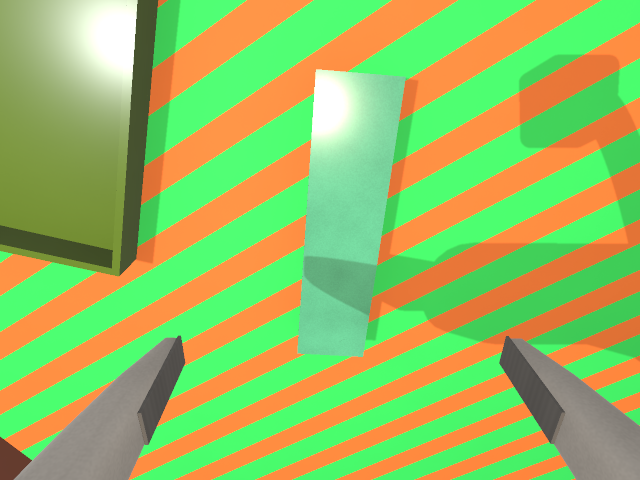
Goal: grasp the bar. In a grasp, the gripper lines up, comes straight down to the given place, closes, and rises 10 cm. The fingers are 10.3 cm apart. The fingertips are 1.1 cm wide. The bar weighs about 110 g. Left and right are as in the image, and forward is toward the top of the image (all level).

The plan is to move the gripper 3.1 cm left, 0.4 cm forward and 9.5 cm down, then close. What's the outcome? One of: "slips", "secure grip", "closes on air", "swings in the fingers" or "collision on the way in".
collision on the way in
